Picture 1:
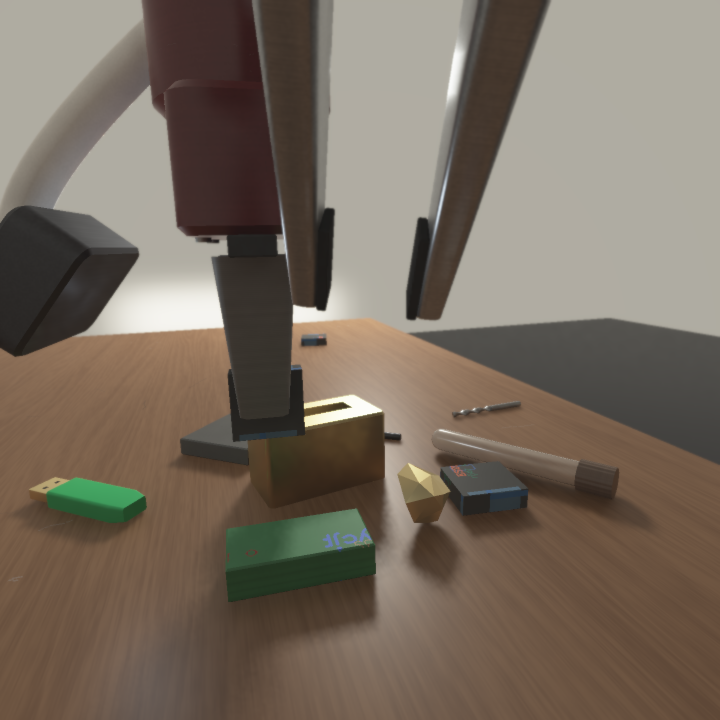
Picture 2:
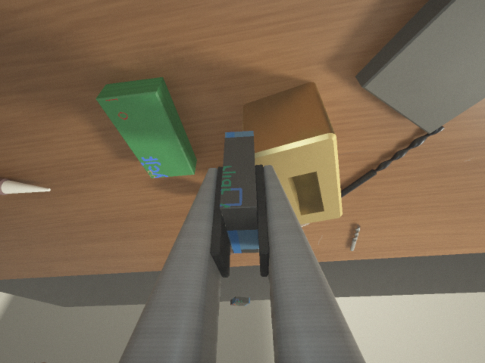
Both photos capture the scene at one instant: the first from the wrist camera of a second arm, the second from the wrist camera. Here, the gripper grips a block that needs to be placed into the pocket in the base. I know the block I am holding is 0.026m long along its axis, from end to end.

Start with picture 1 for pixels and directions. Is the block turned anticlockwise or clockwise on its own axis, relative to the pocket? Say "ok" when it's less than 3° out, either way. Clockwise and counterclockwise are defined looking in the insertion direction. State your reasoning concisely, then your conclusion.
Across its leading end, its midline runs from [233, 438] to [304, 431]
Matched to the pocket, that would run from [234, 441] to [302, 428]
So it's rolled about 17° clockwise
=> Clockwise
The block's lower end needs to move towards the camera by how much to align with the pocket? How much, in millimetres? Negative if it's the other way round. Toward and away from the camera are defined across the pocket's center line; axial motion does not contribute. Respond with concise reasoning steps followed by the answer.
Picture 1: leading end at [269, 434], pocket at [318, 409]
Picture 2: leading end at [242, 162], pocket at [307, 196]
Let g be the gap along the axis, d the offset away from picture 1's camera, and s the offset to the right in picture 1
s ≈ -20.8 mm
In picture 1 it looks -8.6 mm out along the axis: 0.95 g + 0.32 d + 0.02 s = -8.6
In picture 2 it looks -18.6 mm across the axis (right is positive): 0.95 d - 0.31 s = -18.6
Solving: g = 0.3 mm, d = -26.4 mm
=> -26.4
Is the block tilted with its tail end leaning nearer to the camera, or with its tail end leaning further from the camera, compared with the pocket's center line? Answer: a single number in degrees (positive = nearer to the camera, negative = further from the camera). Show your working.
If it were straight, the block would be seen about 69° from end-on
It's seen about 69° from end-on
Its tail end leans 69 - 69 = 0°
=> 0
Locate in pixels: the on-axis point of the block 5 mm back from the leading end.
[268, 422]
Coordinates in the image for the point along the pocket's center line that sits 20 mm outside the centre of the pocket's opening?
[316, 366]
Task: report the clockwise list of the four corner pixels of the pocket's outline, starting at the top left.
[283, 412], [342, 401], [353, 407], [291, 419]
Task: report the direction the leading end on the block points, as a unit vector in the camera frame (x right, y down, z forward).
[0.02, 0.98, 0.22]
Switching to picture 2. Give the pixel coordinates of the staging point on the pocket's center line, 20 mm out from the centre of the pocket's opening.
[317, 242]
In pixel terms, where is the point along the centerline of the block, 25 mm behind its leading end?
[242, 229]
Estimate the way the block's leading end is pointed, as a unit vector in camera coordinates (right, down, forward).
[0.00, -0.78, 0.62]
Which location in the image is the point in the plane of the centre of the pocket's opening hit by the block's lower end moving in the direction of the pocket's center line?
[242, 162]
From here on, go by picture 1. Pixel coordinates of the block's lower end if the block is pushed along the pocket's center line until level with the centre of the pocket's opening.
[269, 435]
